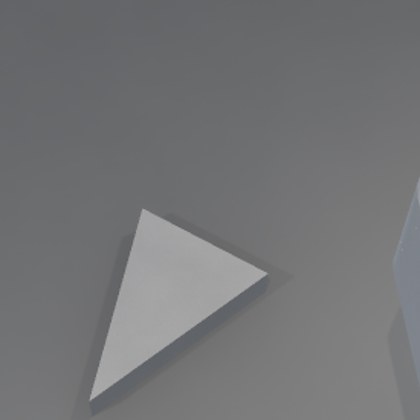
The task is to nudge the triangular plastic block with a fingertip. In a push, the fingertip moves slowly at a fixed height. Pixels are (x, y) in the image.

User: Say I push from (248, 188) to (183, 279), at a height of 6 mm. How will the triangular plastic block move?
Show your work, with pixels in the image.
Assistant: In the image, it goes mostly down.
The center of mass is at (168, 300).
The push's line passes through the center of mass.
Pushing down, through the center of mass, slides it with almost no turn.
Answer: It slides along with almost no turn.
